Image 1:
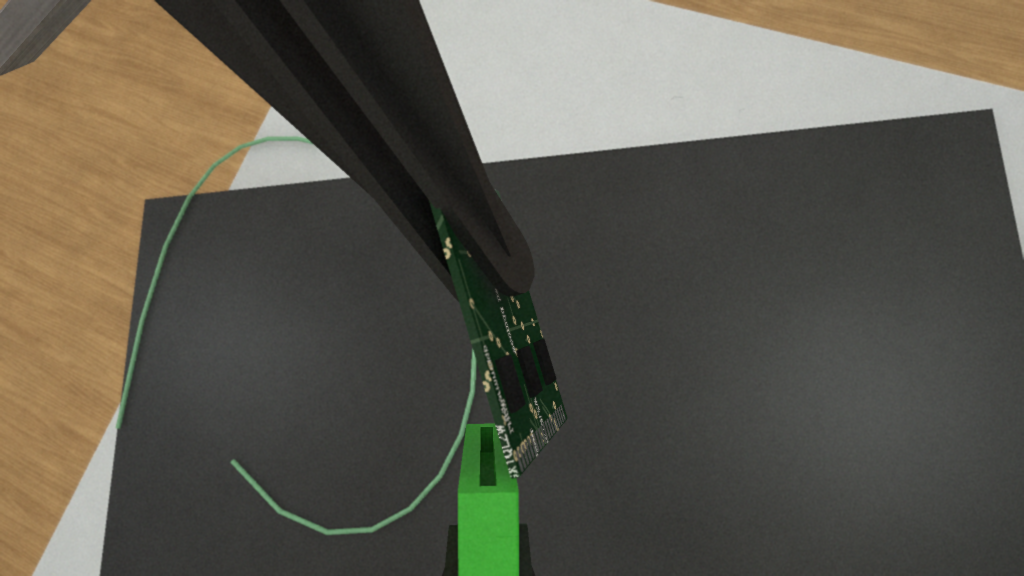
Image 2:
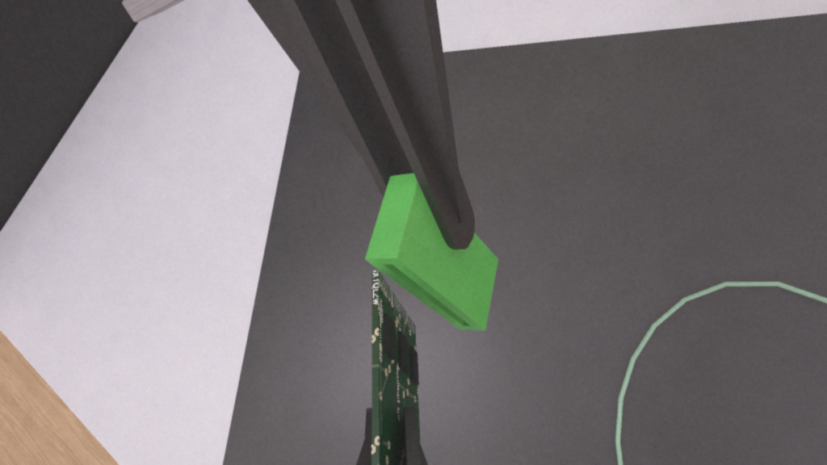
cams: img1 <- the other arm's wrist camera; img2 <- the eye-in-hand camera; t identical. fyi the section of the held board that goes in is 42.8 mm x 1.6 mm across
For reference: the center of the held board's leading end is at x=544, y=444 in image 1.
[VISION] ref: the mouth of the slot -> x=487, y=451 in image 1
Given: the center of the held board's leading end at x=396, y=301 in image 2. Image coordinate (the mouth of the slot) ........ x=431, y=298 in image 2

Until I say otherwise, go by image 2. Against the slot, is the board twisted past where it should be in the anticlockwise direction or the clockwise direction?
clockwise
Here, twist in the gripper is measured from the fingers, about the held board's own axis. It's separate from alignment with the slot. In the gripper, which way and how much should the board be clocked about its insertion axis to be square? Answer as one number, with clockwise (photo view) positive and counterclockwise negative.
14.7°
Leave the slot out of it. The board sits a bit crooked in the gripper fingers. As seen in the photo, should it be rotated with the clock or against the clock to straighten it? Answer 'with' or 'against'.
with
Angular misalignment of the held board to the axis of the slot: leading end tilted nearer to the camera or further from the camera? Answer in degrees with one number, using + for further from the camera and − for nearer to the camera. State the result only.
6.4
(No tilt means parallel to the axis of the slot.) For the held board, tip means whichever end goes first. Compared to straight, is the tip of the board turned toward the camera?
No
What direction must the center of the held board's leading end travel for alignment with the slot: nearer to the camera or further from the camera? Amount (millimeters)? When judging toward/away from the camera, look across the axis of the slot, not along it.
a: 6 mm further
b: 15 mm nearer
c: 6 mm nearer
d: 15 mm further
c
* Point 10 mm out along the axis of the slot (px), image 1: x=486, y=401
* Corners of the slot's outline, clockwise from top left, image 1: x=480, y=426, x=492, y=426, x=496, y=485, x=479, y=486
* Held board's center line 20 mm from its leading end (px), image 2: x=398, y=371
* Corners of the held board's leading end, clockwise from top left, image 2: x=372, y=270, x=378, y=269, x=415, y=324, x=410, y=325
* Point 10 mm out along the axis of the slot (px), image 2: x=423, y=334
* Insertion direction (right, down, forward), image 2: [0.24, -0.88, 0.41]
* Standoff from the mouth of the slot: 1 mm
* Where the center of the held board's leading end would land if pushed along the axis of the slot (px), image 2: x=397, y=297
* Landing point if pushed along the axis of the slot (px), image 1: x=544, y=450
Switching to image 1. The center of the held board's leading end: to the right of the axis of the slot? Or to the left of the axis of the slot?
Right
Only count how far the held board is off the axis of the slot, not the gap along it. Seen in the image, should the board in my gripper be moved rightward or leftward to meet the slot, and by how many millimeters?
Leftward, 11 mm
